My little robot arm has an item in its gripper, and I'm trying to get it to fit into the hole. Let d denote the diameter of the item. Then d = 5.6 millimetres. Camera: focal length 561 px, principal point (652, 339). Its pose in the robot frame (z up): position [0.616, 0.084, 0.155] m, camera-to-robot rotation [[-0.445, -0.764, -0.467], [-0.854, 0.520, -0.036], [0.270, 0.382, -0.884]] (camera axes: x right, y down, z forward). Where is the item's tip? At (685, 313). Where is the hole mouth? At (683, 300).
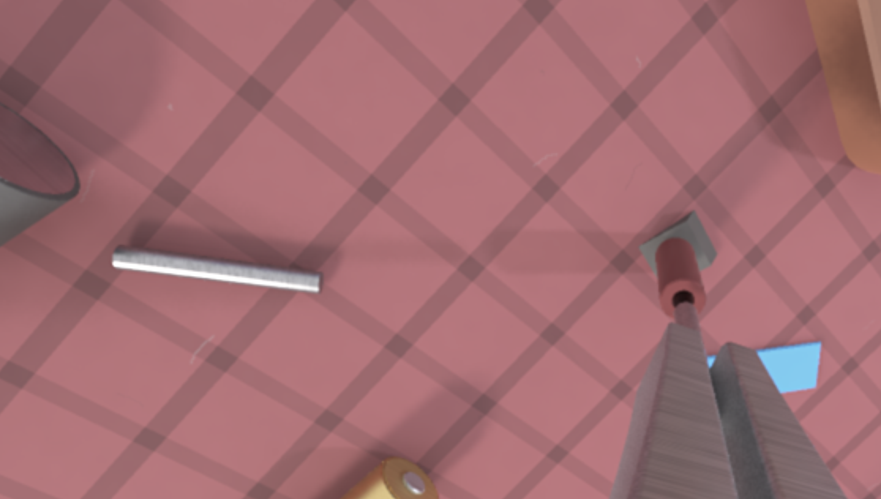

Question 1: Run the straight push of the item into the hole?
Yes. It's lined up and straight, so guide it straight in.
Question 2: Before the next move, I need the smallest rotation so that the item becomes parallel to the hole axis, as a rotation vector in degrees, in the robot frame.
[0, 0, 0]
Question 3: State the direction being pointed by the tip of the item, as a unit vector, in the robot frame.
[0.01, -0.27, -0.96]
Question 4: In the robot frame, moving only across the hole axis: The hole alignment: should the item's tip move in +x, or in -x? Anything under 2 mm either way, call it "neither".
neither
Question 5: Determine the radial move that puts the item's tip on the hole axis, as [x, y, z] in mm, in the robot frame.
[0.0, -0.1, 0.0]
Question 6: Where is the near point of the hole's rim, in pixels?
(681, 290)
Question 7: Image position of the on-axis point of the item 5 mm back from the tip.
(687, 323)
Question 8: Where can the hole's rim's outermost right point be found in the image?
(694, 298)
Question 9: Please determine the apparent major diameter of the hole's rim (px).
23 px
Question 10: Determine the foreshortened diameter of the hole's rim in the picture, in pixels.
21 px
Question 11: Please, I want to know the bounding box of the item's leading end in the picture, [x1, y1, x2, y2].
[673, 302, 696, 323]
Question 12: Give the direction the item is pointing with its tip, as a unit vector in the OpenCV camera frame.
[-0.04, -0.52, 0.86]
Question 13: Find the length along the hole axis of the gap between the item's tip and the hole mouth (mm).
6.4 mm
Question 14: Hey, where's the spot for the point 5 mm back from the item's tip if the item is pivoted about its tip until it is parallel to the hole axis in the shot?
(687, 323)
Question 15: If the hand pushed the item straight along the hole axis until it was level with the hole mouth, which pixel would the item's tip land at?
(682, 300)
